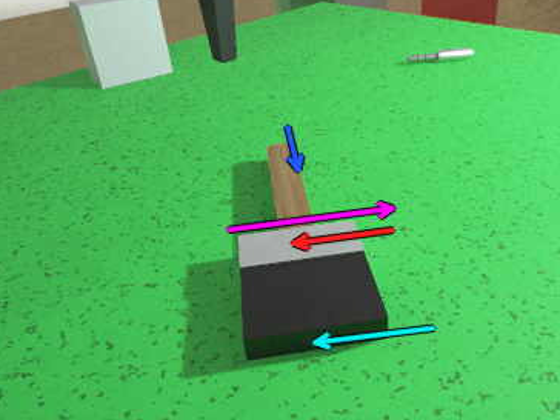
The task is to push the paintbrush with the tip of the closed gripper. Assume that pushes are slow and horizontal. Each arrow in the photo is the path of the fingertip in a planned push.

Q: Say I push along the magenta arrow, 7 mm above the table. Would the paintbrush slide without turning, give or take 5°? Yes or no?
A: No
